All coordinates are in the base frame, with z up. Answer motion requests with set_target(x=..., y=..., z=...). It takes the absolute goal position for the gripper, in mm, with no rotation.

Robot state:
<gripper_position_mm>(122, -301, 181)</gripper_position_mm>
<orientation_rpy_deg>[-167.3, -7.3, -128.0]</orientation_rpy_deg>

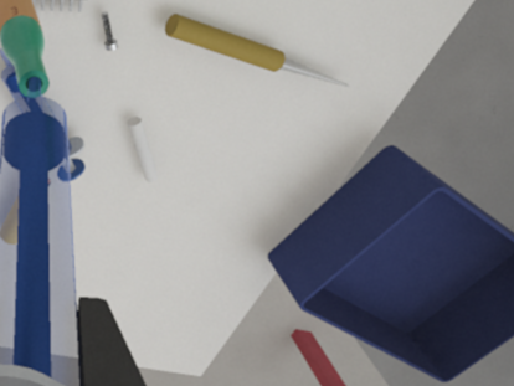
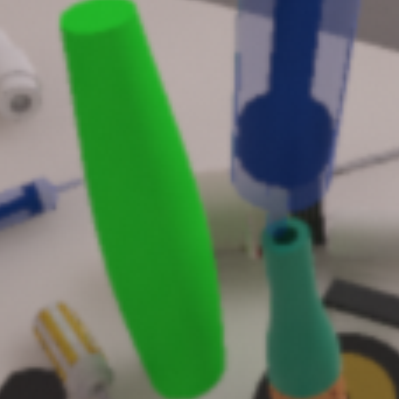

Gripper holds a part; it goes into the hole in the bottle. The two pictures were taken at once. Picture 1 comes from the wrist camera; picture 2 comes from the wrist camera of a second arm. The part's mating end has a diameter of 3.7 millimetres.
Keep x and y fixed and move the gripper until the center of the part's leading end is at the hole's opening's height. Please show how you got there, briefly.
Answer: Now at (122, -301, 181)
Move by (0, 0, -1)
x: 122 + 0 = 122
y: -301 + 0 = -301
z: 181 - 1 = 180
Answer: set_target(x=122, y=-301, z=180)
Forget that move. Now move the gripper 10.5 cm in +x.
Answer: set_target(x=227, y=-301, z=181)
